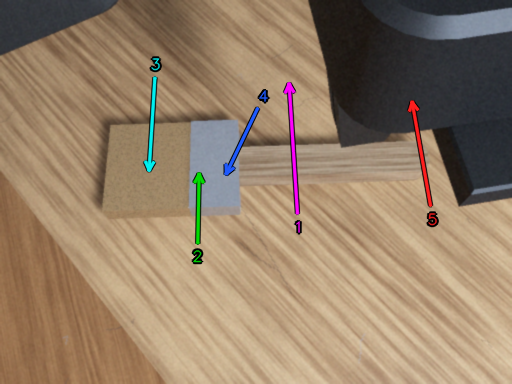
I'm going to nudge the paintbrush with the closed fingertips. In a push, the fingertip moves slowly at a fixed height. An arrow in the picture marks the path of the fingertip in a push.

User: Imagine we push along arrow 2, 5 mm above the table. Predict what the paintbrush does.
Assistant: It slides, and turns clockwise by about 15° (seen from above).
